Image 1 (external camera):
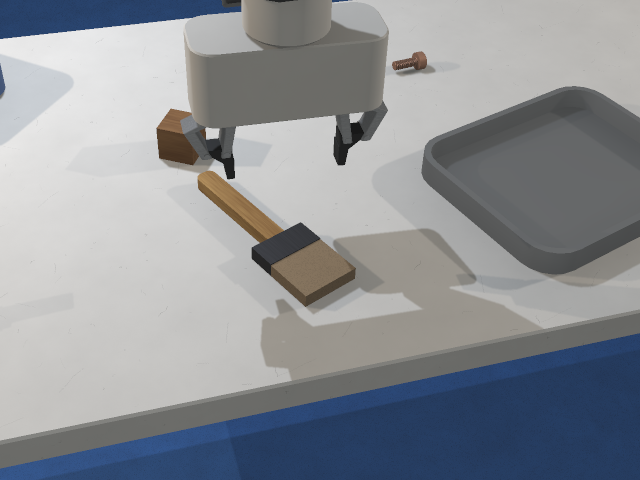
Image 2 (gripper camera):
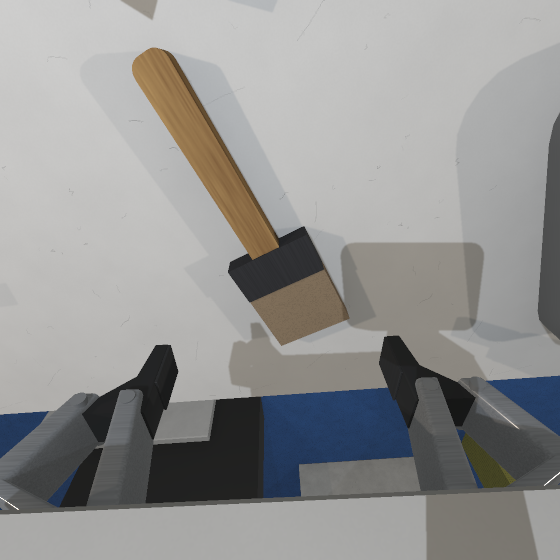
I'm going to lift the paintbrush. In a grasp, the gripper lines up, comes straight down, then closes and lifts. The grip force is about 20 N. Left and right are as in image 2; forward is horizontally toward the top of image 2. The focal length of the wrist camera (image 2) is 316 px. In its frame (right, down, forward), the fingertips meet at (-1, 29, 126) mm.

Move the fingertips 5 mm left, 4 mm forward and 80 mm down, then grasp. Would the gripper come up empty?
No

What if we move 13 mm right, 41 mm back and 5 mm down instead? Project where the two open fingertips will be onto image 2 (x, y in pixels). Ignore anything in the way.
(220, 410) and (390, 403)
